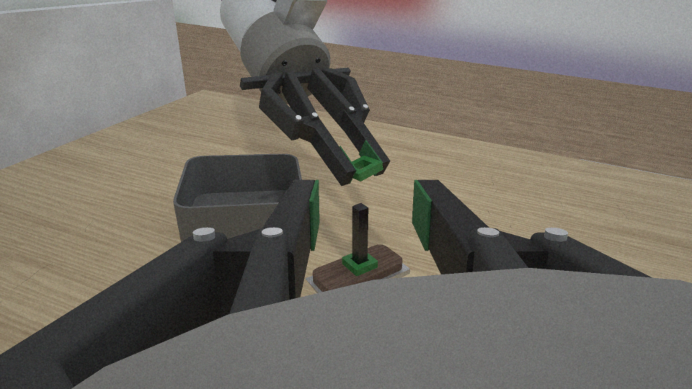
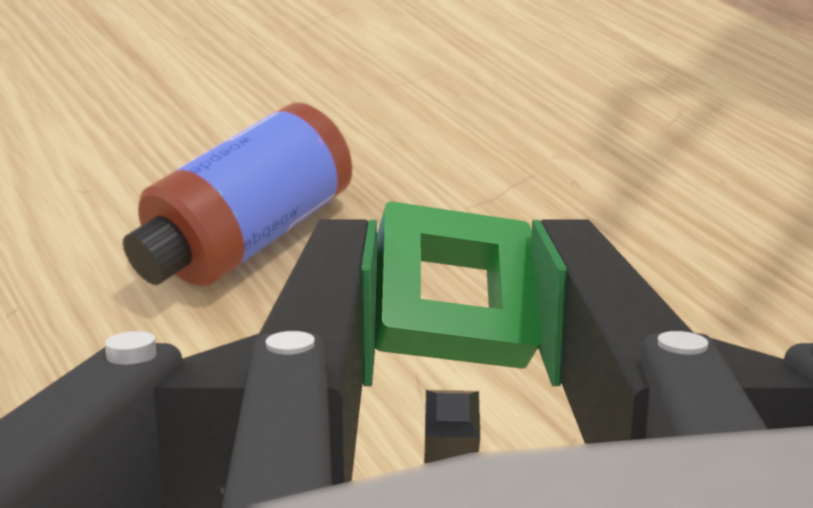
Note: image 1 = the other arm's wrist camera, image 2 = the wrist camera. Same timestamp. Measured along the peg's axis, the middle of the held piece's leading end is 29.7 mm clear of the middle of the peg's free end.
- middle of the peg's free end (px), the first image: (360, 204)
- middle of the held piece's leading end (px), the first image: (363, 171)
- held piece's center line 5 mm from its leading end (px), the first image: (361, 166)
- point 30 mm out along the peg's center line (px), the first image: (360, 171)
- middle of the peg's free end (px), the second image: (453, 407)
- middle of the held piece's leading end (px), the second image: (449, 296)
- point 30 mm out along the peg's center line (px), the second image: (460, 300)
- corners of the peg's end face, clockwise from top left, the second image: (436, 392), (469, 393), (469, 421), (436, 420)
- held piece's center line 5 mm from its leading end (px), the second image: (457, 277)
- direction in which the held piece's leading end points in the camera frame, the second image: [-0.21, 0.61, 0.76]
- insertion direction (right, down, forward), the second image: [0.00, 0.68, 0.74]
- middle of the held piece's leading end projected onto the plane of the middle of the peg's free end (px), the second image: (443, 402)
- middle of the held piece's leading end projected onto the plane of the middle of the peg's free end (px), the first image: (362, 204)

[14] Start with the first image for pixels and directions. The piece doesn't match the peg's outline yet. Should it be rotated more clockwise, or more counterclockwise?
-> It should be rotated more clockwise.

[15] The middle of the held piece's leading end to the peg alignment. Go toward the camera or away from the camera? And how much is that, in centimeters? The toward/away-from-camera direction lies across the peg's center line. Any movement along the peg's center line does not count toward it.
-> toward, 0.02 cm

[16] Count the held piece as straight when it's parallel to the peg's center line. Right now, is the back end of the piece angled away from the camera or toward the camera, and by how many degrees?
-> Toward the camera, 4 degrees

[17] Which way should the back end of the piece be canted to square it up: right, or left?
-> It should be canted right.

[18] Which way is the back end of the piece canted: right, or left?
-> It's canted left.

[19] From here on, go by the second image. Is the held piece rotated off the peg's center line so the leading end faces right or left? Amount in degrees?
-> left, 12°

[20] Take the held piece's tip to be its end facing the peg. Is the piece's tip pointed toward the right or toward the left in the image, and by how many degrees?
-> Toward the left, 12°
